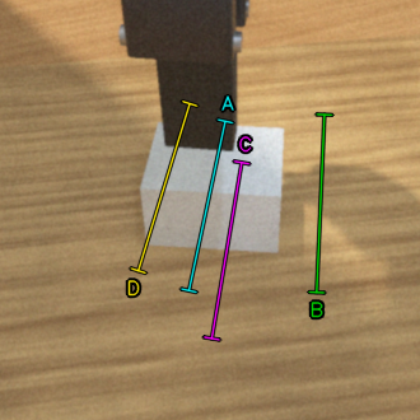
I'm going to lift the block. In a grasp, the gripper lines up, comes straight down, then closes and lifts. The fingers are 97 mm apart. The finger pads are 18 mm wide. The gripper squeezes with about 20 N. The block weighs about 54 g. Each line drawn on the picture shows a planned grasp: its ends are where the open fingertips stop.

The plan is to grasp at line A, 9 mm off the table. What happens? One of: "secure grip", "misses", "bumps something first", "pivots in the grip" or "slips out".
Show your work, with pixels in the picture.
Open fingertips: [188, 290] and [225, 121]
Way in: clear.
The fingers overlap it by 21 mm from their tips.
Width at the pads: 39 mm
Once gripped, the pads press on it head-on.
Weight: about 54 g
Center of mass: [216, 185], 3 mm horizontally from the middle of where it's gripped
The pads can hold that.
Answer: secure grip
